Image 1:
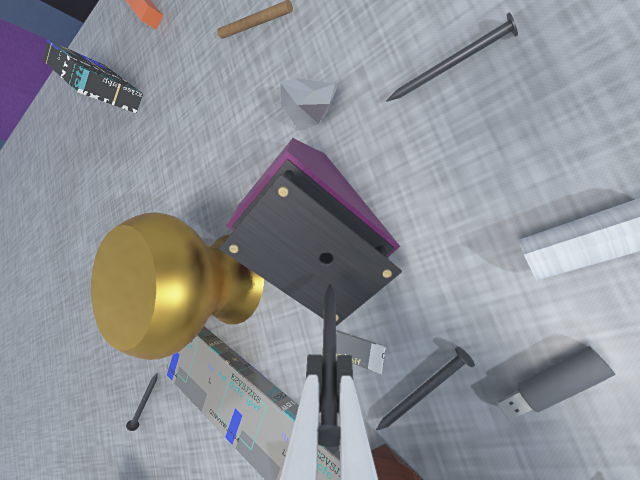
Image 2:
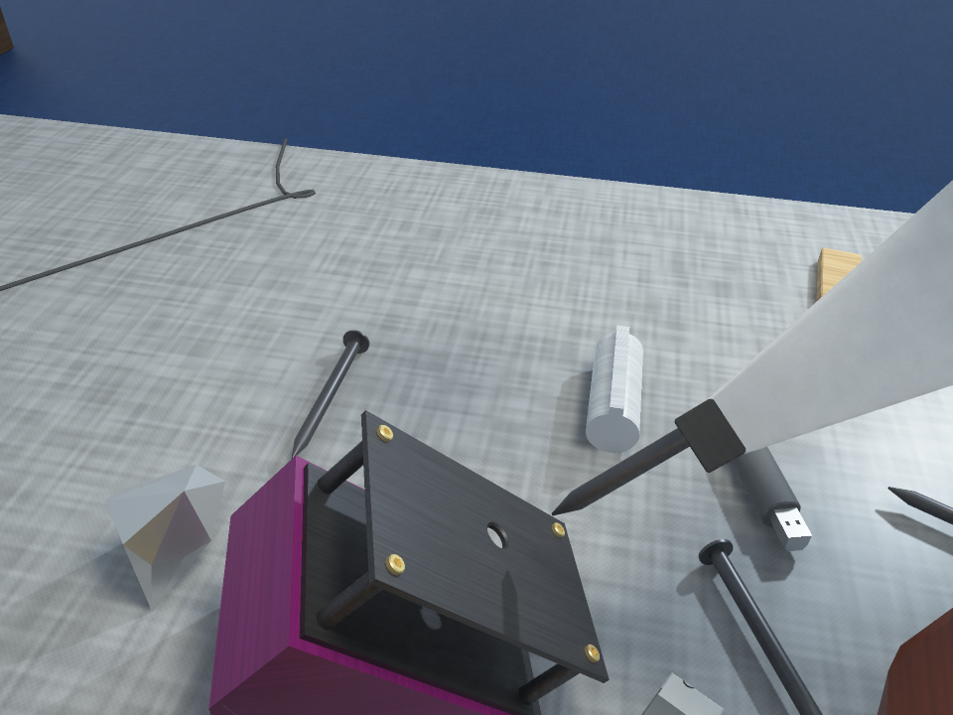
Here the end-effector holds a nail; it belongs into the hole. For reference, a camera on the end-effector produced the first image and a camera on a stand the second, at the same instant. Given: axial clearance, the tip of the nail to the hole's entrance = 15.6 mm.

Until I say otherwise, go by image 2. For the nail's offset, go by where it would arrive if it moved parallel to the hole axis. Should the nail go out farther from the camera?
No

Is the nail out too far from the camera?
Yes

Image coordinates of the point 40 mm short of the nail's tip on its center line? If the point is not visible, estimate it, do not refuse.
(683, 437)

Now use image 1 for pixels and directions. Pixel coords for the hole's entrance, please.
(326, 259)

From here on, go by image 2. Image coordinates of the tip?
(552, 514)

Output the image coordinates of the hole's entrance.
(498, 535)

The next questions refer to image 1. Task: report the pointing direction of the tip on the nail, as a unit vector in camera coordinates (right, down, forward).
[0.03, -0.57, 0.82]

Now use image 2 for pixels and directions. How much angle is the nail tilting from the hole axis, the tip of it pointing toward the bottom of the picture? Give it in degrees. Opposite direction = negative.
-5

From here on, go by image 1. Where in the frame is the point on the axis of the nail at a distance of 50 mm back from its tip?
(329, 381)

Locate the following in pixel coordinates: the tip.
(329, 284)

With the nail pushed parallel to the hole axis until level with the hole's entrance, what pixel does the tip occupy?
(330, 265)

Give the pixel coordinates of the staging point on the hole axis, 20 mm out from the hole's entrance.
(325, 283)

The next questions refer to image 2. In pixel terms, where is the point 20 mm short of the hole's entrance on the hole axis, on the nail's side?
(553, 493)

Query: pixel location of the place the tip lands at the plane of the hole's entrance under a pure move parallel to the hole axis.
(509, 546)
